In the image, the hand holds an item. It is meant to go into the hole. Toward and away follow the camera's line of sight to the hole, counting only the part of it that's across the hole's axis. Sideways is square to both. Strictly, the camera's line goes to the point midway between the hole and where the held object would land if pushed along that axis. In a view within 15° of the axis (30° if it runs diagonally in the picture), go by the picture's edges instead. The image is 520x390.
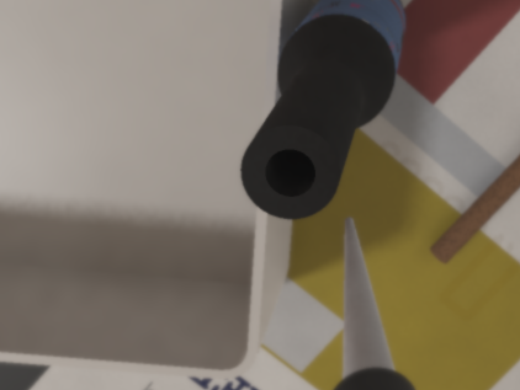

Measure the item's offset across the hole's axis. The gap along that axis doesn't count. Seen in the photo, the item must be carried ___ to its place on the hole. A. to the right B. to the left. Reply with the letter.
B
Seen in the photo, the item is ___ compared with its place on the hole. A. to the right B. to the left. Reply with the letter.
A
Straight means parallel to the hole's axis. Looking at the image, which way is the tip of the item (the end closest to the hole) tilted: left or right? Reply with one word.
left
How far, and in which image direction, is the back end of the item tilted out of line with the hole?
8° to the right
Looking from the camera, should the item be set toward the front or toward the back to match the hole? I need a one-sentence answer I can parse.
It should be set toward the front.
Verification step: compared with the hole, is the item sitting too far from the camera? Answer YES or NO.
YES
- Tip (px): (349, 221)
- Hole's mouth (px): (290, 173)
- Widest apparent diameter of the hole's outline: 50 px
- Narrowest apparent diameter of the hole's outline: 47 px
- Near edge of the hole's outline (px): (298, 150)
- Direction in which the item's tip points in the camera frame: [-0.18, -0.30, 0.94]
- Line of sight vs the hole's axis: 19°
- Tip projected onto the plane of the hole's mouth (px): (350, 216)
